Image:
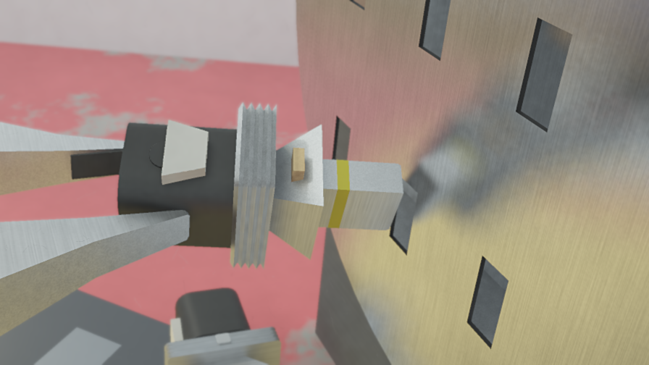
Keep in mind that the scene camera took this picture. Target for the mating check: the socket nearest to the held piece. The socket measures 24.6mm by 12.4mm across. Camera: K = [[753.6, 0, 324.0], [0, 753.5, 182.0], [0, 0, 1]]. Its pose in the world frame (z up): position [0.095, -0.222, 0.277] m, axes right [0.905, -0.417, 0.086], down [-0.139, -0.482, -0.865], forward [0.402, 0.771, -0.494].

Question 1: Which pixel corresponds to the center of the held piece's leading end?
(394, 198)
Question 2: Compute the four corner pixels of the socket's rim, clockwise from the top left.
(398, 174), (417, 193), (406, 255), (388, 236)
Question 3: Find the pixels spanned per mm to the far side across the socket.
1.5
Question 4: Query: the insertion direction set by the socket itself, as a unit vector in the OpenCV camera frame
[0.90, -0.14, 0.40]
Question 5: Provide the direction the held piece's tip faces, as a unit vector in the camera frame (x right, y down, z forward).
[0.99, 0.06, 0.12]
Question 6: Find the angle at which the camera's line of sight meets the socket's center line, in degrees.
61°
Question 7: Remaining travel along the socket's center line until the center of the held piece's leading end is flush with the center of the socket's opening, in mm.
3 mm
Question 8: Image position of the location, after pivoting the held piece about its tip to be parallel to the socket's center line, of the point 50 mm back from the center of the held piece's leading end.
(251, 222)
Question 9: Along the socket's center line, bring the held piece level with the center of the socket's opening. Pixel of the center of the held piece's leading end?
(403, 196)
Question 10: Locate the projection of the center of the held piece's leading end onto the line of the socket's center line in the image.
(393, 217)
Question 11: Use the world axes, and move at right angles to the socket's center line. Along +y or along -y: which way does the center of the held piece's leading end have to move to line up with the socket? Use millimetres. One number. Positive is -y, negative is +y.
1
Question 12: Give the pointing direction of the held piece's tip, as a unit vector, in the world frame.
[0.94, -0.35, -0.02]
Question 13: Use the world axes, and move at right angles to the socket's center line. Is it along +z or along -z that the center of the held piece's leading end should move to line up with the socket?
-z
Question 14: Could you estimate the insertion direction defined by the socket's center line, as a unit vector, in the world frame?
[1.00, 0.00, 0.00]
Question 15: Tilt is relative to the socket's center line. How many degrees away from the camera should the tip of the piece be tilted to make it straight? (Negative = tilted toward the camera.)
16°
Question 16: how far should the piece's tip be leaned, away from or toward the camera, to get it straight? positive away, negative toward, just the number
+16°
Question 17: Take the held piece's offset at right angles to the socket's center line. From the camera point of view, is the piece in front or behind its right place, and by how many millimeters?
In front, 3 mm
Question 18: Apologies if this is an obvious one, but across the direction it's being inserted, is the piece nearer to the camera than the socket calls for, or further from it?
nearer
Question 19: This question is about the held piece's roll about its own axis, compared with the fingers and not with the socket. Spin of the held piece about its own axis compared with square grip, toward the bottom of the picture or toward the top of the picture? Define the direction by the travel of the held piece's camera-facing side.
Down
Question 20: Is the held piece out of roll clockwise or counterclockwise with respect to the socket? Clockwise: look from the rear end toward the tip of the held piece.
Clockwise
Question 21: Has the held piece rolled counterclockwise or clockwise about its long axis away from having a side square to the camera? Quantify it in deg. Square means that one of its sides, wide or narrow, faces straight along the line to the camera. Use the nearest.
Counterclockwise, 33°
